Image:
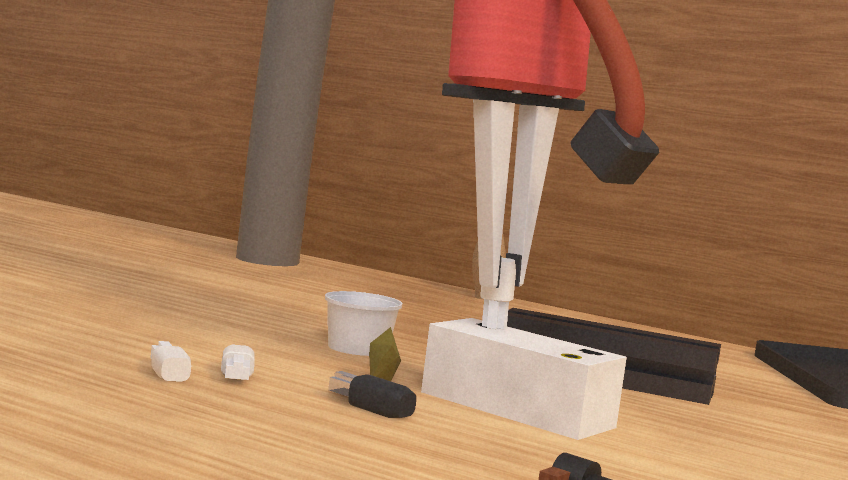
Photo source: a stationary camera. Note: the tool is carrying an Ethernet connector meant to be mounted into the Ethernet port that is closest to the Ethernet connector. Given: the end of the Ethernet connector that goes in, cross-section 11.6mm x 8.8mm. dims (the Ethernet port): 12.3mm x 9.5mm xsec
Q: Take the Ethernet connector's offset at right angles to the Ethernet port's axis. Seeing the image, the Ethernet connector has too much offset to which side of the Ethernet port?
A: The right
